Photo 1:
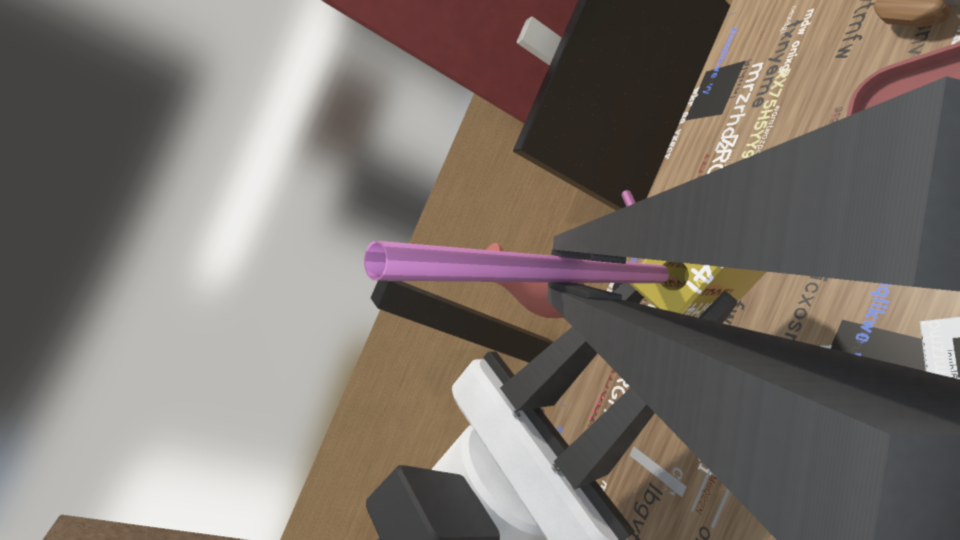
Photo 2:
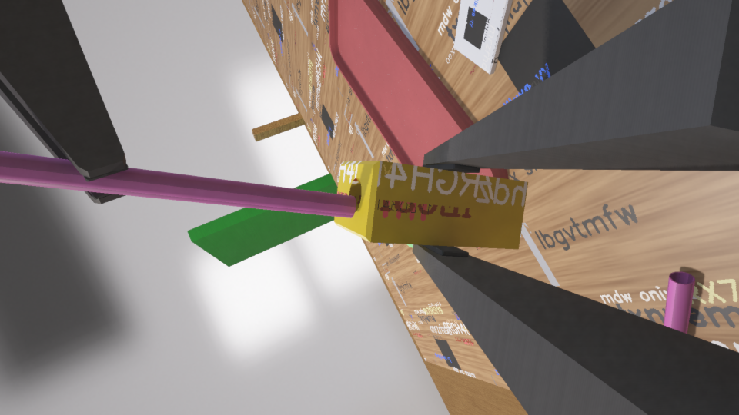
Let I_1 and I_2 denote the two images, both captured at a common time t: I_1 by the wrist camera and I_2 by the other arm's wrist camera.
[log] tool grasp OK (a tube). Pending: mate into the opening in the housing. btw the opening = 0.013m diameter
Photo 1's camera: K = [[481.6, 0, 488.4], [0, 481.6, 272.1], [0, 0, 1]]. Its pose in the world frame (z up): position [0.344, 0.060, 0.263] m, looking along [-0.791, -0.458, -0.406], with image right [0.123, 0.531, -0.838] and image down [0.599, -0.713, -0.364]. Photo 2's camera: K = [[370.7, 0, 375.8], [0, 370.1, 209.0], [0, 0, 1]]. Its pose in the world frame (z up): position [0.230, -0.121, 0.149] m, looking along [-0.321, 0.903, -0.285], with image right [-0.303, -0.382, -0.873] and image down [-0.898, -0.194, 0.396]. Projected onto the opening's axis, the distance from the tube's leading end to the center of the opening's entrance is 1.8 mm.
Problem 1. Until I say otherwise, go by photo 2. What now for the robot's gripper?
Move the tube 4.4 mm toward the top of the picture and 2.8 mm to the far side. Then slide it straight in.
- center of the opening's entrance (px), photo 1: (673, 275)
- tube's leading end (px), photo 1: (659, 274)
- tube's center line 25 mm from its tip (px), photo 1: (633, 272)
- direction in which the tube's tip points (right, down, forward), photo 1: [0.66, 0.02, 0.75]
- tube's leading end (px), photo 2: (351, 207)
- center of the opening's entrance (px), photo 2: (354, 195)
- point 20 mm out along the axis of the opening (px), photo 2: (301, 189)
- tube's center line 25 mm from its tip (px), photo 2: (281, 199)
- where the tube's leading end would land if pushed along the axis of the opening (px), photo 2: (356, 207)
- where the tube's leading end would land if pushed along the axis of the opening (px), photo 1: (661, 274)
